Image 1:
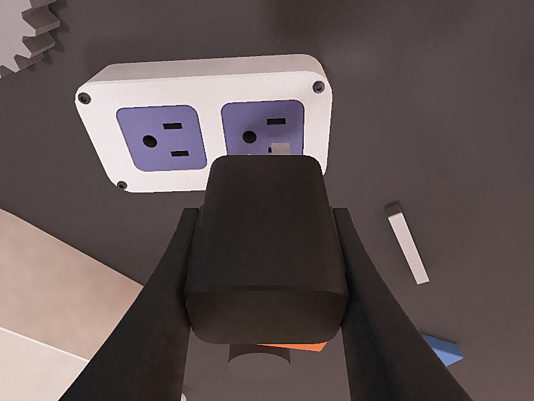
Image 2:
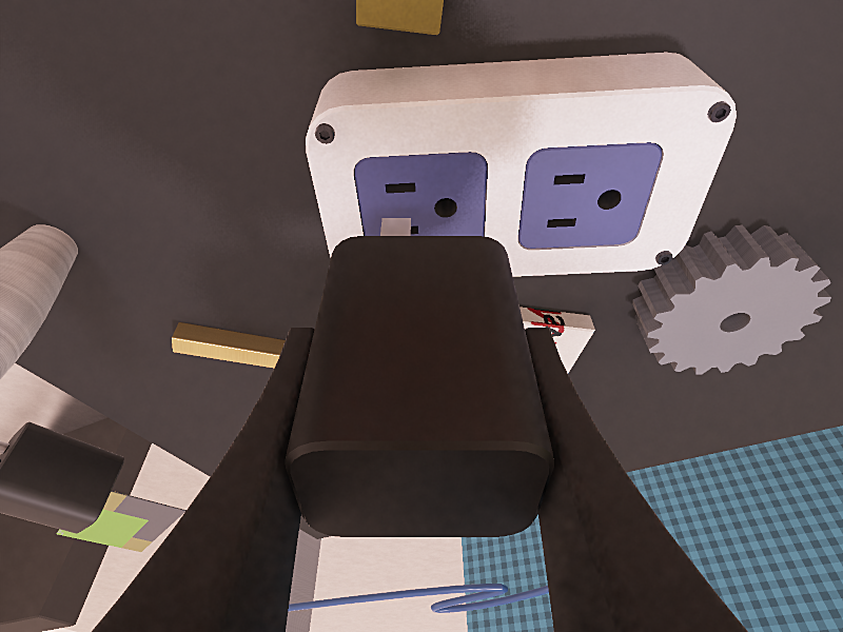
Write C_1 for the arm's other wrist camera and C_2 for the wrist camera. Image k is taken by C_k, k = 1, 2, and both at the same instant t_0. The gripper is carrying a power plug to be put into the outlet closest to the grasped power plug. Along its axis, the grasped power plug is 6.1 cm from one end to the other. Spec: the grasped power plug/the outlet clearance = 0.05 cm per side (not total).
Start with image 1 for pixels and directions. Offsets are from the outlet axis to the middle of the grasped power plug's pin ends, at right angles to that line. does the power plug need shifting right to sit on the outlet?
no

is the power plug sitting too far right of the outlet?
yes

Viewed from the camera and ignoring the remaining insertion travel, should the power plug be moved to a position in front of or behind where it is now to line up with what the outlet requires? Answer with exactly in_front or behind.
in_front

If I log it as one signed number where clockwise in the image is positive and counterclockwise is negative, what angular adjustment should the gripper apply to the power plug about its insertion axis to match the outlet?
-3°

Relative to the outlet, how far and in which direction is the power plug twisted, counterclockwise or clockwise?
It's twisted 3° clockwise.

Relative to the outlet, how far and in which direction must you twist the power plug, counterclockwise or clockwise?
Twist it 3° counterclockwise.

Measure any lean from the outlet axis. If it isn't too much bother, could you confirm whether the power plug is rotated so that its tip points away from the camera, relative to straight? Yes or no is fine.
No

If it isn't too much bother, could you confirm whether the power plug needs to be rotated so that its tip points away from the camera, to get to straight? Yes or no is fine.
Yes

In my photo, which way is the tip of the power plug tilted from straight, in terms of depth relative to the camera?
Toward the camera
